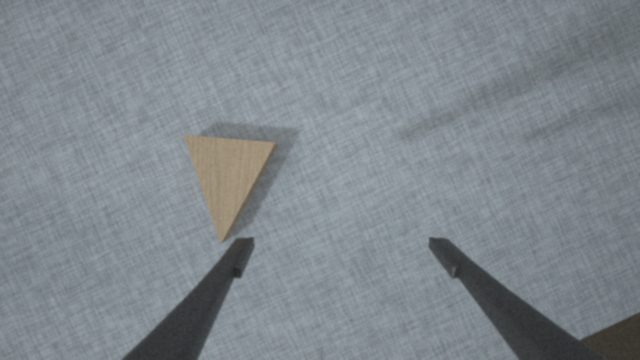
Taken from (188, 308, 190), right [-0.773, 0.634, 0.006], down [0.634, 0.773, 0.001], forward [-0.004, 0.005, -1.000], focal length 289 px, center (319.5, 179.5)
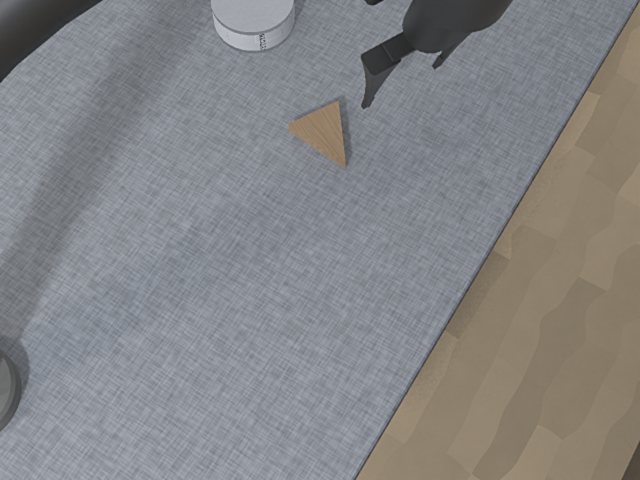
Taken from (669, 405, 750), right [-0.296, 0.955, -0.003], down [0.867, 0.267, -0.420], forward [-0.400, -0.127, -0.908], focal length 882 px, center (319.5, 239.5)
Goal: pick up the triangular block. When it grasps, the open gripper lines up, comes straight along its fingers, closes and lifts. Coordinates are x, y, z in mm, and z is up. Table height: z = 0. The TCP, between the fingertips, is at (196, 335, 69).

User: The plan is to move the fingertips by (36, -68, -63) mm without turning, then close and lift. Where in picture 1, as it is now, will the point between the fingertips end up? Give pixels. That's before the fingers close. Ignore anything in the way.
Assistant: (221, 173)

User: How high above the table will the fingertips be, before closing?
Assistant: 6 mm

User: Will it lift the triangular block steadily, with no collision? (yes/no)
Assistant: yes
